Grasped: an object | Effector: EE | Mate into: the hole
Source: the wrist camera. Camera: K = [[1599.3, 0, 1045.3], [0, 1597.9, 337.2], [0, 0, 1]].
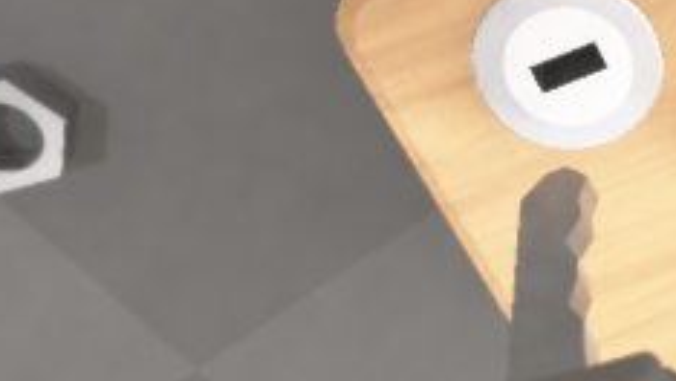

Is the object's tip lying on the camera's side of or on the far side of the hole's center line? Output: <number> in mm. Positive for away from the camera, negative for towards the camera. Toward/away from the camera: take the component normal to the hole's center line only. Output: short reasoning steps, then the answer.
Tip at (562, 181), hole at (568, 67)
Gap along the axis ≈ 26.8 mm
Pushed straight in, it lands at (562, 68)
Its miss has a component of 1.3 px away from the camera
Scale that way ≈ 9.59 px/mm
Offset = 1.3 / 9.59 = 0.1 mm
Answer: 0.1
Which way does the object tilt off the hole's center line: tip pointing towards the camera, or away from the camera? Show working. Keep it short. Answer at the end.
Tip at (562, 181)
20 mm back along its center line: (557, 312)
If it were straight, that would be at (562, 292)
The difference has a component of 20.7 px away from the camera
At about 11.74 px/mm, that's 20.7 / 11.74 = 1.8 mm
Its rear end leans asin(1.8 / 20) = 5° that way, so its tip points towards the camera
Answer: towards
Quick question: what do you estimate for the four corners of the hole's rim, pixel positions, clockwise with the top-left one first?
(527, 66), (595, 40), (609, 67), (542, 94)
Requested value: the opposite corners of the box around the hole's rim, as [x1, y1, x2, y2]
[527, 40, 609, 94]
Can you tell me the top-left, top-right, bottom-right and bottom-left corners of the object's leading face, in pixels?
(545, 173), (566, 165), (579, 188), (558, 195)
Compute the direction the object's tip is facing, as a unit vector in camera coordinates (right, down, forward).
[-0.22, -0.57, 0.79]
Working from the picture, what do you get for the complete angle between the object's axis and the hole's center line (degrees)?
5°
